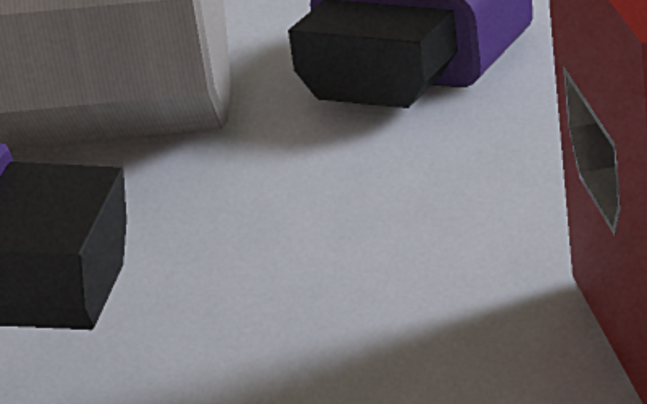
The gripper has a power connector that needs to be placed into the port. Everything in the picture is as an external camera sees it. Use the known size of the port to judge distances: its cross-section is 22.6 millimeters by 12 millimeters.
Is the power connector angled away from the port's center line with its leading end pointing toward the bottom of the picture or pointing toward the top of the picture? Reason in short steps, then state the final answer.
Leading end at (106, 253)
10 mm back along its center line: (16, 249)
If it were straight, that would be at (15, 269)
The difference has a component of 19.7 px toward the top of the picture
At about 8.84 px/mm, that's 19.7 / 8.84 = 2.2 mm
Its tail end leans asin(2.2 / 10) = 13° that way, so its leading end points toward the bottom of the picture
=> down
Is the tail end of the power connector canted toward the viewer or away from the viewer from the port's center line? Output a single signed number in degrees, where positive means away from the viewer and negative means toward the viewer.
12
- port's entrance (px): (592, 155)
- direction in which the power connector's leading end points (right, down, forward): [1.00, 0.05, 0.08]
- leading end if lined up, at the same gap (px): (103, 239)
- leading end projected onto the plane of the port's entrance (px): (593, 168)
